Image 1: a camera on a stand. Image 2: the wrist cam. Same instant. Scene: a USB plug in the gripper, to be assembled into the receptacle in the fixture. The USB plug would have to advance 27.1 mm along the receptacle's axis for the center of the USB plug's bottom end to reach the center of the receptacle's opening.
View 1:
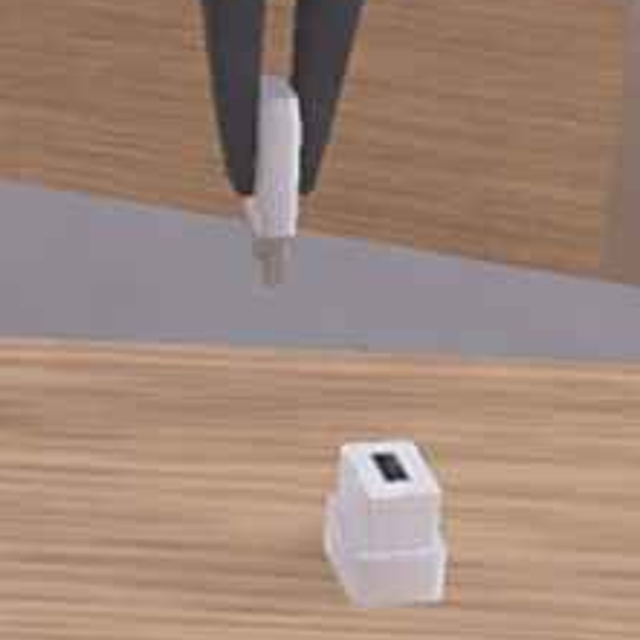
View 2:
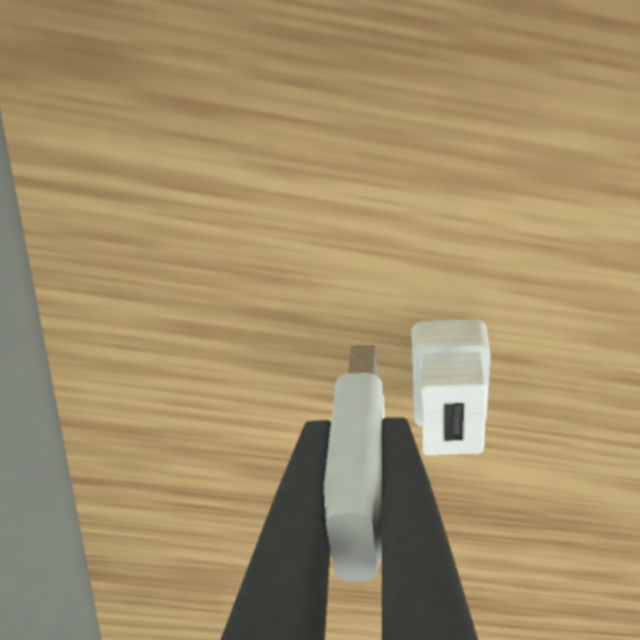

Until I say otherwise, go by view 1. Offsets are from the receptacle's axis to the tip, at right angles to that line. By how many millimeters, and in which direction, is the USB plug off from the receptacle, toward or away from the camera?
32.0 mm away from the camera
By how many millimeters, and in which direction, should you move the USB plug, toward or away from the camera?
32.0 mm toward the camera
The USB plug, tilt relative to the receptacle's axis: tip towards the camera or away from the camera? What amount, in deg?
0 deg
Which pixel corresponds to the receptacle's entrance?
(390, 467)
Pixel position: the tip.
(267, 275)
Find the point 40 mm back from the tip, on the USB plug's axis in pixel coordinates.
(273, 94)
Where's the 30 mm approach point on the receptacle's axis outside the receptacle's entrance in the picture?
(401, 332)
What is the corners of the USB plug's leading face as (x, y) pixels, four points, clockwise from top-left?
(251, 264), (271, 263), (284, 285), (263, 286)
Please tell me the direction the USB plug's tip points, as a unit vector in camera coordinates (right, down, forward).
[-0.02, 0.90, 0.43]
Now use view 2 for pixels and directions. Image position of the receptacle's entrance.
(453, 422)
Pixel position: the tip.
(365, 370)
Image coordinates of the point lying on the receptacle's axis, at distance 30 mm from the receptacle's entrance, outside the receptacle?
(461, 514)
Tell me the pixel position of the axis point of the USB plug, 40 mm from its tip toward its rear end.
(353, 540)
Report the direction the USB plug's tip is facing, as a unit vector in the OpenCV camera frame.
[0.01, -0.70, 0.71]
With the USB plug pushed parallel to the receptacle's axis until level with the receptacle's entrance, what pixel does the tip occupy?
(368, 290)
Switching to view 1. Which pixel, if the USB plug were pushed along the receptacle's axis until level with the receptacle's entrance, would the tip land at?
(261, 390)
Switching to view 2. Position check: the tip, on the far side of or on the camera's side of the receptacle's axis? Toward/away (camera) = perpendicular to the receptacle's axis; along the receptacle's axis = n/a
Camera's side
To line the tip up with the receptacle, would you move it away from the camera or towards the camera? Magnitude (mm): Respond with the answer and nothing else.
Away, 38.4 mm
